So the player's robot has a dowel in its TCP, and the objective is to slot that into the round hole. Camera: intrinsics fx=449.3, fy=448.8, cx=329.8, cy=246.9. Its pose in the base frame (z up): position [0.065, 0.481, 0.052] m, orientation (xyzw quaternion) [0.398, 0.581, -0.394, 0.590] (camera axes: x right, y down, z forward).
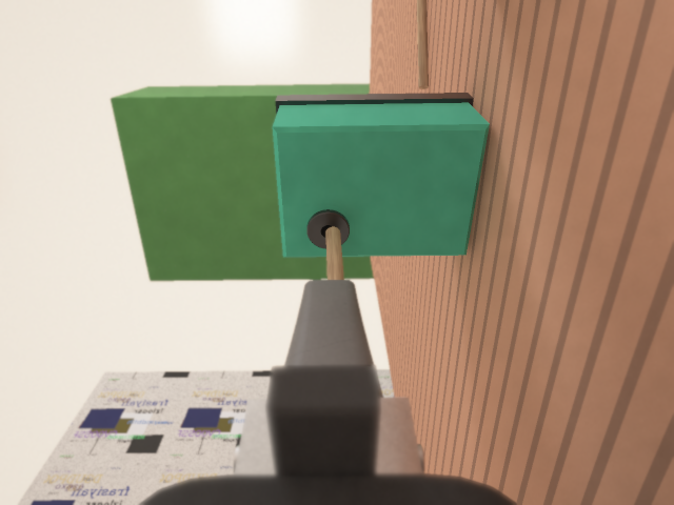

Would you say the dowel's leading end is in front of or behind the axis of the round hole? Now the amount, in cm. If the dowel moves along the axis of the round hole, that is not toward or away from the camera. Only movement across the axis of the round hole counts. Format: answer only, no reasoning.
0.0 cm

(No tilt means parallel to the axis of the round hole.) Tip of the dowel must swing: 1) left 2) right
2

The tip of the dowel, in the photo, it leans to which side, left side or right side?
left

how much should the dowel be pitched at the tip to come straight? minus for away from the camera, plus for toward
-3°

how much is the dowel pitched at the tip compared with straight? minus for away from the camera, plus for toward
+3°

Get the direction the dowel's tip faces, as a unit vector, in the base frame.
[-0.23, -0.97, 0.03]

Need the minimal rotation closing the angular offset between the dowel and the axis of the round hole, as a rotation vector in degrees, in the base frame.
[1, 0, 3]

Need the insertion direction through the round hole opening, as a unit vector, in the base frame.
[-0.18, -0.98, 0.00]

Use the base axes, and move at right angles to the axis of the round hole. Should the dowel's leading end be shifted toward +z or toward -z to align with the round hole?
+z
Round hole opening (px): (328, 231)
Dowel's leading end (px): (333, 232)
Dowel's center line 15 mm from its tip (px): (334, 258)
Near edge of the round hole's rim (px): (328, 225)
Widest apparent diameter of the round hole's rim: 15 px
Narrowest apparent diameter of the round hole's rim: 13 px
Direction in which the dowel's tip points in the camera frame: [-0.03, -0.58, 0.82]
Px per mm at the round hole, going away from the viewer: 2.4
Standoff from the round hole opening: 0.2 cm
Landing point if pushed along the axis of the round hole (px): (333, 230)
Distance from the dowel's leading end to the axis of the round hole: 0.2 cm
